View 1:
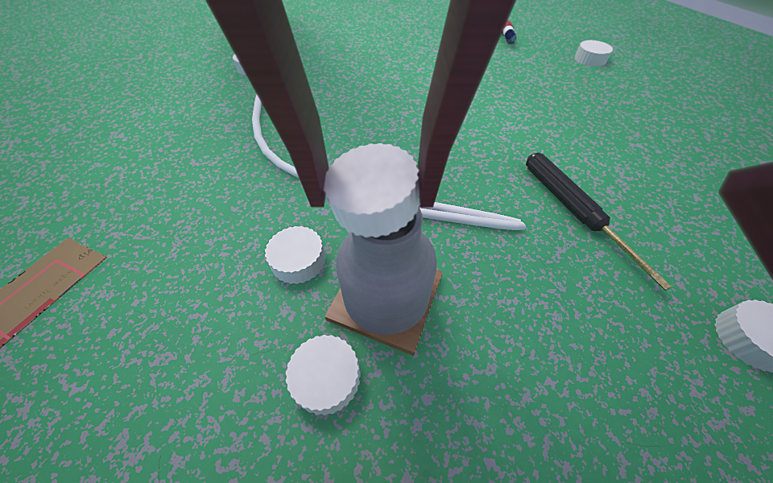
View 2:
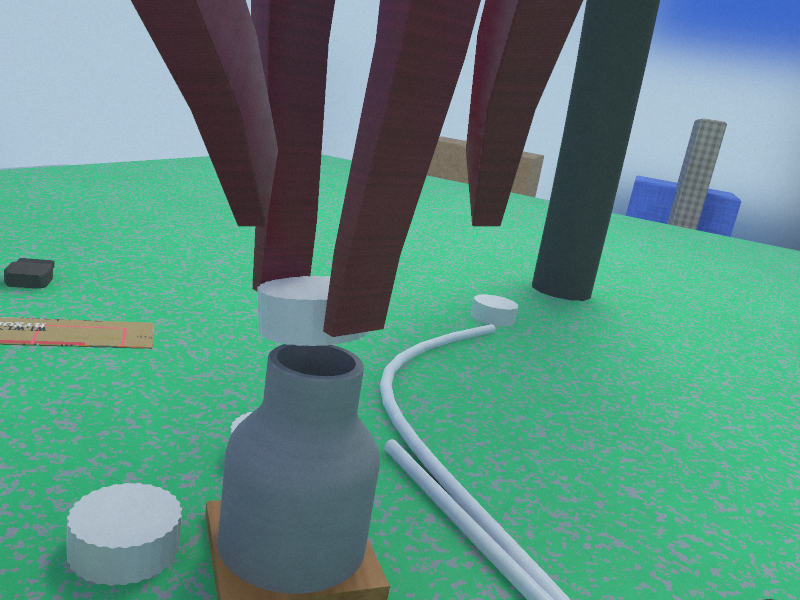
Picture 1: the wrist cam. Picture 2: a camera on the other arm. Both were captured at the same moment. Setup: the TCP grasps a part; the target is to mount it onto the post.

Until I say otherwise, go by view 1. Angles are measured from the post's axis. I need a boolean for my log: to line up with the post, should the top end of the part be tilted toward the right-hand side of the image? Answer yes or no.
yes
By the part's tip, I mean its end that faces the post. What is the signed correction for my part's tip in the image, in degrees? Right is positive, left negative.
-8°
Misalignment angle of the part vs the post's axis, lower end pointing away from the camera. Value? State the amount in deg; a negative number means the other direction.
3
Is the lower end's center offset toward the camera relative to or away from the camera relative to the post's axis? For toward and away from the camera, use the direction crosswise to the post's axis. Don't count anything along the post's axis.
Away
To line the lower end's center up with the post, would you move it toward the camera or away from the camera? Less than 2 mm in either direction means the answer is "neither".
neither
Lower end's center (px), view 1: (376,200)
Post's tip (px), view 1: (386,216)
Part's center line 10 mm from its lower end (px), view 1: (371,182)
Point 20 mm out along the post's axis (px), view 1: (386,177)
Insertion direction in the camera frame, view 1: [0.00, 0.60, 0.80]
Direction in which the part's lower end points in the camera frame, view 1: [0.14, 0.54, 0.83]
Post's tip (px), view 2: (316,359)
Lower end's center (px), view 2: (314,329)
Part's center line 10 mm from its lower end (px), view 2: (314,296)
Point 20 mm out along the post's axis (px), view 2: (325,295)
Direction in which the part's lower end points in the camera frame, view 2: [-0.02, 0.97, 0.23]
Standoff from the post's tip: 0.80 cm
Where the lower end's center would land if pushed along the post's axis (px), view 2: (311,354)
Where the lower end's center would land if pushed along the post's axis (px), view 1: (377,215)
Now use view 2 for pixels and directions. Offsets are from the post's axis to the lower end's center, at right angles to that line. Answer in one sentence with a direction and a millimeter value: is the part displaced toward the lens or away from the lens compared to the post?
It is displaced 3.4 mm away from the lens.
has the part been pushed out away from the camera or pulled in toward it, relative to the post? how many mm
pushed out away from the camera, 3.4 mm
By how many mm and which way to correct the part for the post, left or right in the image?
1.7 mm right
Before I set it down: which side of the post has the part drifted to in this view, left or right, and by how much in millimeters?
Left, 1.7 millimeters
